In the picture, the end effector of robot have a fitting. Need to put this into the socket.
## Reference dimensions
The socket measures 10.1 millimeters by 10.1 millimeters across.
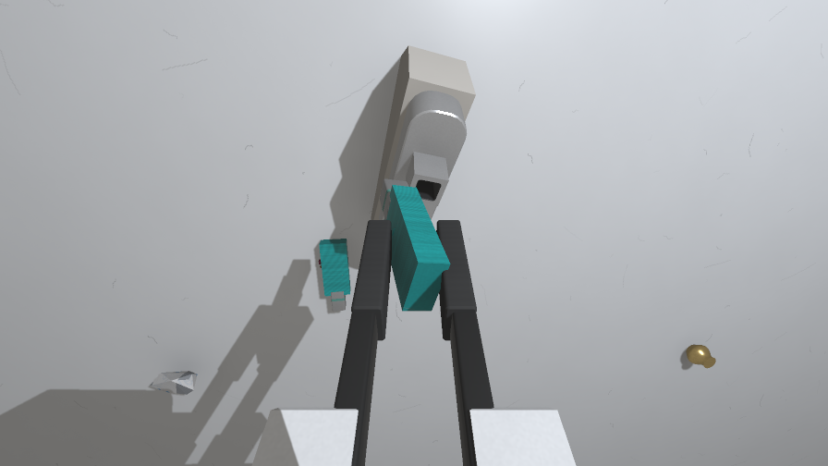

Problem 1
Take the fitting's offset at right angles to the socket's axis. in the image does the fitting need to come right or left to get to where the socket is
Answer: right
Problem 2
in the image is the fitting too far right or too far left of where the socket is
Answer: too far left
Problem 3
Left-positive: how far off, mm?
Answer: 14.1 mm
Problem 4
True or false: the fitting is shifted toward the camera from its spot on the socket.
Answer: True
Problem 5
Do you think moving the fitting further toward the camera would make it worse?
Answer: Yes
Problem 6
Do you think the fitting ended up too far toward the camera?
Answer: Yes
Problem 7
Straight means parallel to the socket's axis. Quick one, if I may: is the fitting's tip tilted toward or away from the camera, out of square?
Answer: Away
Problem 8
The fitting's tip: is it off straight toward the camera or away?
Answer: Away, by 10°.
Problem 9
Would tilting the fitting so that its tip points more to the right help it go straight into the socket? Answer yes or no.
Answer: yes
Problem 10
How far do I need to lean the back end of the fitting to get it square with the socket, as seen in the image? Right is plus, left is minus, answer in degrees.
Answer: -11°
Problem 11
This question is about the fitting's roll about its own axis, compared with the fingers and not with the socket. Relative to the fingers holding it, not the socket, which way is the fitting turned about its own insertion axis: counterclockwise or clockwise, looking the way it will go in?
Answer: Clockwise
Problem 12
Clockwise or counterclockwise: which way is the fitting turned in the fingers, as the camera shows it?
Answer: clockwise
